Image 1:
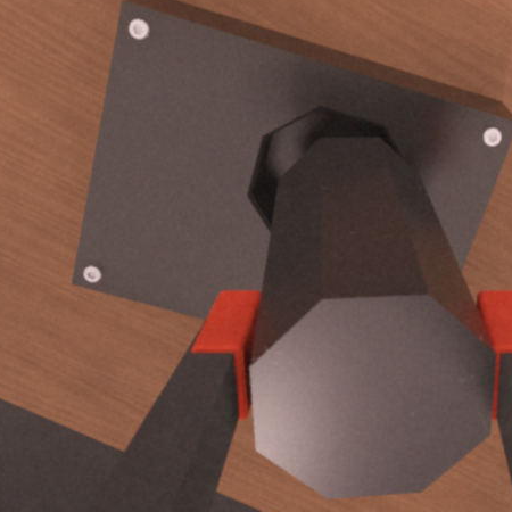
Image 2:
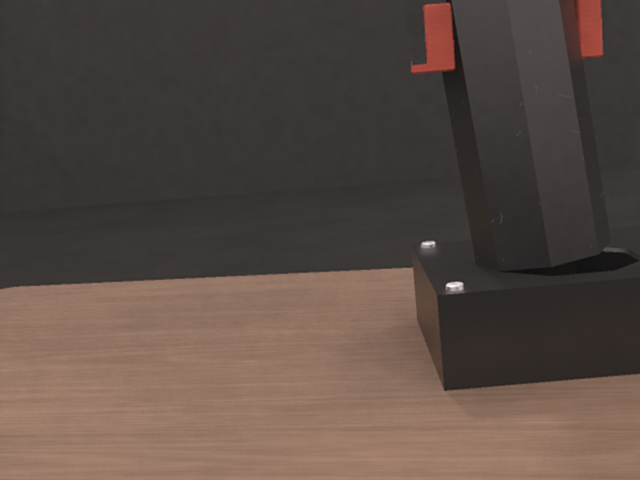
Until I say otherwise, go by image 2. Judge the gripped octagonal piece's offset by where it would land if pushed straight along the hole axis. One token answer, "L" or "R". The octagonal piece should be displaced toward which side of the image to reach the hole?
R
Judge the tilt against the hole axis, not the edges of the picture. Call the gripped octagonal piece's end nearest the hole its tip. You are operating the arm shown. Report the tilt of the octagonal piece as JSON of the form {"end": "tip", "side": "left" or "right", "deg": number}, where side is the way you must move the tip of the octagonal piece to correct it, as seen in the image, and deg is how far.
{"end": "tip", "side": "left", "deg": 6}
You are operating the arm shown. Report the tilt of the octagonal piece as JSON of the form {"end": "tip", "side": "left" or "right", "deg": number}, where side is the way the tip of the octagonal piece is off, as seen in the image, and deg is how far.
{"end": "tip", "side": "right", "deg": 6}
